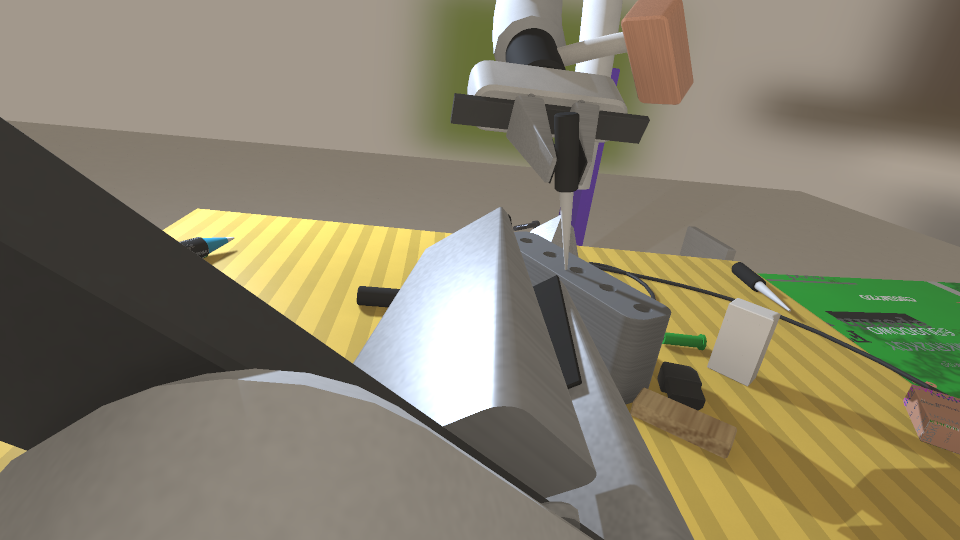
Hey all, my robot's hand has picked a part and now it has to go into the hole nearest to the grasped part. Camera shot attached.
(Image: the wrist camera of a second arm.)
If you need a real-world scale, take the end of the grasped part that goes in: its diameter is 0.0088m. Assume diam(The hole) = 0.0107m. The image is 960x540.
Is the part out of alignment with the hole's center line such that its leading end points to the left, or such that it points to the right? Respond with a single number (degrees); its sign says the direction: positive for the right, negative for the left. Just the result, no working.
10
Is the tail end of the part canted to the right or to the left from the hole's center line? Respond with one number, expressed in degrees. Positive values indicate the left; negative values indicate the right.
10
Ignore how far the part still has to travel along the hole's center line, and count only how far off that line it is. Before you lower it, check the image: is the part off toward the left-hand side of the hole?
Yes
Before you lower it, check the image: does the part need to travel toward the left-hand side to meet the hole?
No
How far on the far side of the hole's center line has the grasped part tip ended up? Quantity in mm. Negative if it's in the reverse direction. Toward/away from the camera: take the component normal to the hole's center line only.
-4
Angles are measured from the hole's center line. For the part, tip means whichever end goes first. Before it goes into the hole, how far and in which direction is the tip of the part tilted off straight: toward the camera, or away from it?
4° away from the camera
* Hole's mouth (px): (577, 270)
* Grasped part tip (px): (566, 269)
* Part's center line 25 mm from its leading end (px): (566, 233)
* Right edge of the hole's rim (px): (585, 271)
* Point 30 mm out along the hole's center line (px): (586, 226)
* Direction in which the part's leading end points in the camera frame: [0.06, 0.91, 0.40]
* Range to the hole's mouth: 33.9 cm
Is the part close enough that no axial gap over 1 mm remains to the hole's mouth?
Yes
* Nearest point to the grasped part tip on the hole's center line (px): (577, 269)
